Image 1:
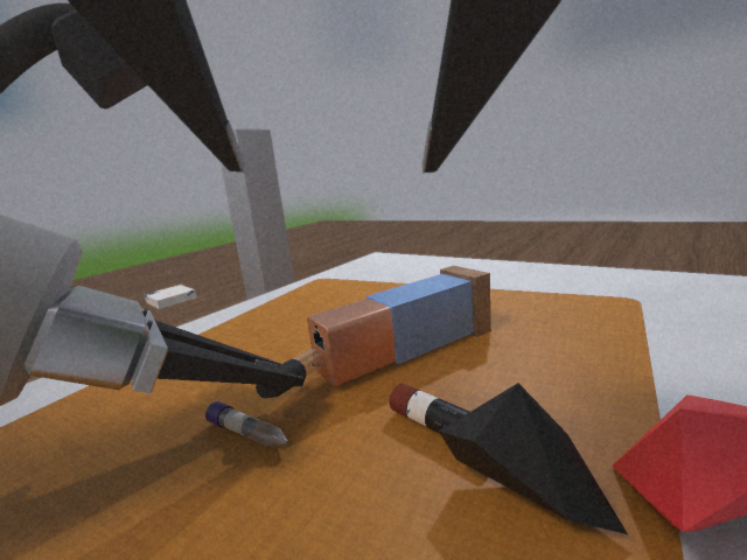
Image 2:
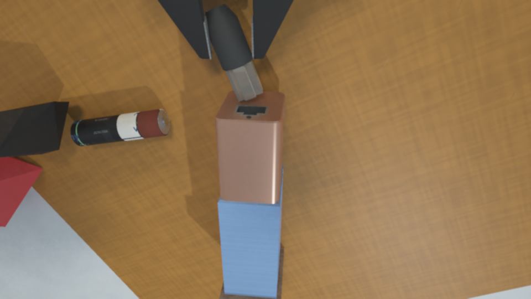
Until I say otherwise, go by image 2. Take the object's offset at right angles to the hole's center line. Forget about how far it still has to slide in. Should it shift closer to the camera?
Yes
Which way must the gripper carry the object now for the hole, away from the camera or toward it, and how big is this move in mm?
Toward the camera, 9.0 mm.
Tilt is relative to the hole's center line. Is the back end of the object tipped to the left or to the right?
left
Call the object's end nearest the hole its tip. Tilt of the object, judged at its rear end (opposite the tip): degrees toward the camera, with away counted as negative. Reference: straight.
-2.1°
